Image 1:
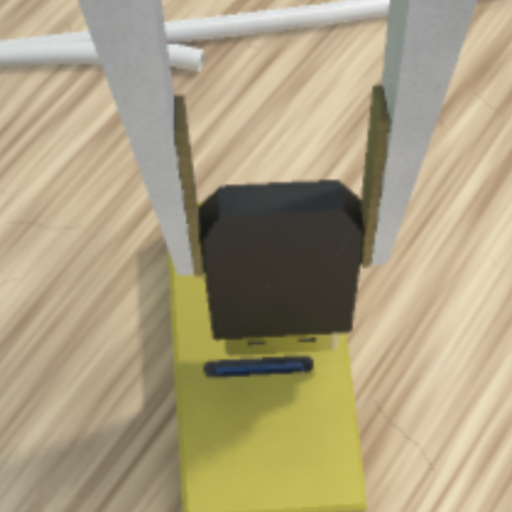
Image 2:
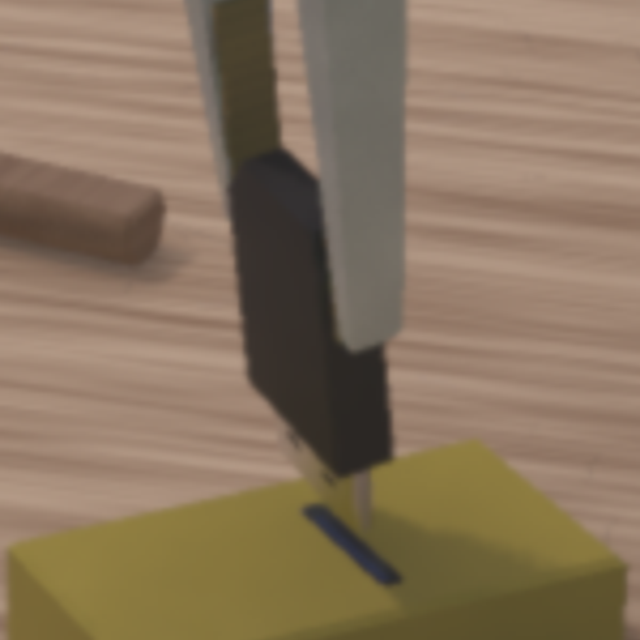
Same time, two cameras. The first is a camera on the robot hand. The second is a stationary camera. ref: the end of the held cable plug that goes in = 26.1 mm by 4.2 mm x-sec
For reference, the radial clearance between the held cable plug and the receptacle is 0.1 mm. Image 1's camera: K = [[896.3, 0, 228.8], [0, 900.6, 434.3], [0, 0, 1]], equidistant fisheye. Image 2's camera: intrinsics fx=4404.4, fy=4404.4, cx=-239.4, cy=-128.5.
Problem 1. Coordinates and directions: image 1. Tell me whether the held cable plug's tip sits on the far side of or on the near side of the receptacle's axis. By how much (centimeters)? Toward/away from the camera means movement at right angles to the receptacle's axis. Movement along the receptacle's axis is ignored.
0.3 cm to the far side

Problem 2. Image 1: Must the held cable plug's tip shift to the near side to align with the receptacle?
yes

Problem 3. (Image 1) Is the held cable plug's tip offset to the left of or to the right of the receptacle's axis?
right

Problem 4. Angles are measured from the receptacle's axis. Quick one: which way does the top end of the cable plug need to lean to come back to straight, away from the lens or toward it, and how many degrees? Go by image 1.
Toward the lens, 7.8°

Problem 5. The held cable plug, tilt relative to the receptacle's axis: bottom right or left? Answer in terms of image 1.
right

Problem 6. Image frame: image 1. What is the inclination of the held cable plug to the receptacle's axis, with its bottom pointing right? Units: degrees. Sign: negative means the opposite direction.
6.4
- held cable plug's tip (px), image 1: x=281, y=346
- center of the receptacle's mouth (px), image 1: x=258, y=366
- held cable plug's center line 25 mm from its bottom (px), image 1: x=281, y=284
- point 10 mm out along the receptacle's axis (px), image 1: x=261, y=351
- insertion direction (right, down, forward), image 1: [-0.03, 0.27, 0.96]
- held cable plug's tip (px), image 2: x=326, y=485
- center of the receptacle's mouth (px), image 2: x=351, y=544
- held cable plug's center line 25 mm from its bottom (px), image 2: x=313, y=348
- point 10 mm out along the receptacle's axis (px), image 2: x=353, y=485
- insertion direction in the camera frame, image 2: [0.02, 0.93, 0.36]
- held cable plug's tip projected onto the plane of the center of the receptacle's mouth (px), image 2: x=324, y=532
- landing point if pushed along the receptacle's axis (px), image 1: x=278, y=358

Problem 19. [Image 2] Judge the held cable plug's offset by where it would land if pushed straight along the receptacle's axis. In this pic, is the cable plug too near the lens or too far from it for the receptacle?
Too far

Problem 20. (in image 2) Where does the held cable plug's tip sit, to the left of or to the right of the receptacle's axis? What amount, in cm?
0.4 cm left

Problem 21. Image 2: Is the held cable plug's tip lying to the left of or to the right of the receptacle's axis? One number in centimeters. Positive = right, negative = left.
-0.4
